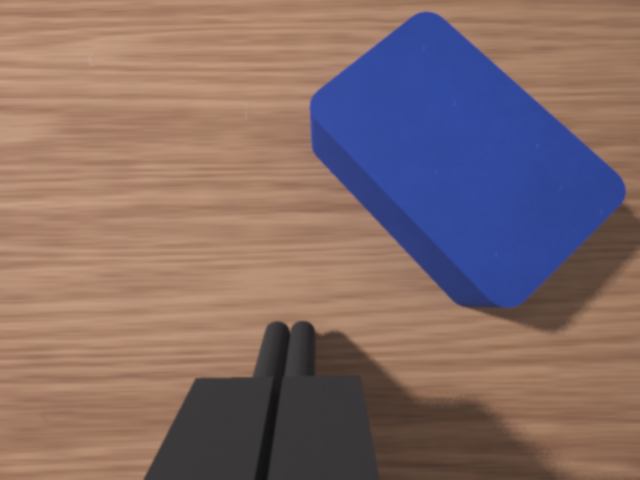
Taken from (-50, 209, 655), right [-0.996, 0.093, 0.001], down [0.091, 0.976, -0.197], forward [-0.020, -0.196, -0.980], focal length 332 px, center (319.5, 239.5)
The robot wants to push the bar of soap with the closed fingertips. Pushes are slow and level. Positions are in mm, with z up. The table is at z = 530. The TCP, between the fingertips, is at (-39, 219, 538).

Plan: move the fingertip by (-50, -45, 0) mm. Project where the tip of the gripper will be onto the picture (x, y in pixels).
(416, 202)

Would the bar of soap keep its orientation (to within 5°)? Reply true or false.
true

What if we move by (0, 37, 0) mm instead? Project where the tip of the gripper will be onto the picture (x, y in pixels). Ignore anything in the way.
(299, 460)

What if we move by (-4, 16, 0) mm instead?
(305, 387)
